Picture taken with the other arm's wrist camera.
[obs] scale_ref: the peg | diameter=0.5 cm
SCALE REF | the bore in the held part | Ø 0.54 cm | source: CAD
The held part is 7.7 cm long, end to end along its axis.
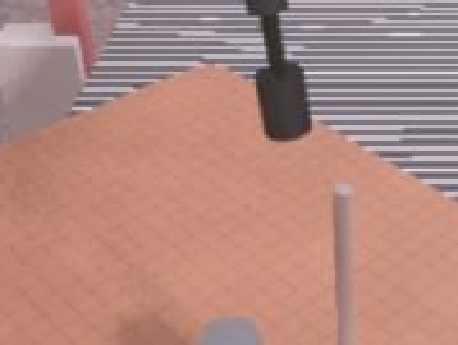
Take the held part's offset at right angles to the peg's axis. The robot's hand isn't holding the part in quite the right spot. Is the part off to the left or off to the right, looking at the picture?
It's off to the left.

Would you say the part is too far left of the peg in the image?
Yes

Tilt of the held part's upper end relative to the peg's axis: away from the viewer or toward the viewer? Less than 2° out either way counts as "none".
Away

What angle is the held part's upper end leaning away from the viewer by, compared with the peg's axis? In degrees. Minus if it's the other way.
+7

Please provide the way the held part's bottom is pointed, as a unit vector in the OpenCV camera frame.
[0.07, 0.90, 0.44]

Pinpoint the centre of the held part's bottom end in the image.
(288, 130)

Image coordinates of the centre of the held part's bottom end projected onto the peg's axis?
(339, 102)

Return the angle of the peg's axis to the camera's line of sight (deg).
53°

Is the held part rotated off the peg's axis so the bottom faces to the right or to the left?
Right

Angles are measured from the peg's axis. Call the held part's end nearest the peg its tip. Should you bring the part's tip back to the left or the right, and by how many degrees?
The left, 6°

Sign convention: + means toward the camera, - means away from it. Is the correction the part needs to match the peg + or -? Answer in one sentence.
The correction is -.

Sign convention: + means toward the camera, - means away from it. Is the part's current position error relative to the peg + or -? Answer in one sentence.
The error is +.

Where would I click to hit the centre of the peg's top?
(341, 187)

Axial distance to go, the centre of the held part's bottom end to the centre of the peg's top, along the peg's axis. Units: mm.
27 mm
